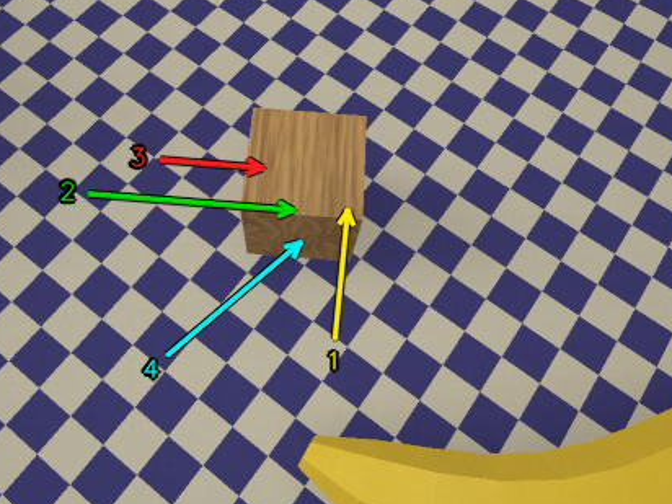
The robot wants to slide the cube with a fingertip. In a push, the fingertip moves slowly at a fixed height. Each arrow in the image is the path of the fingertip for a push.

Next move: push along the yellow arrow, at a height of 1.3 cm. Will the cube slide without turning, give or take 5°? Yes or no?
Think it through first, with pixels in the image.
The push goes from [335, 338] to [347, 210].
In the image, it goes mostly up.
The center of mass is at [303, 188]. Projected to the push's height, it's at [303, 193].
The push's line passes right of the center of mass.
Pushing up, right of the center of mass, turns it counterclockwise.
Answer: No
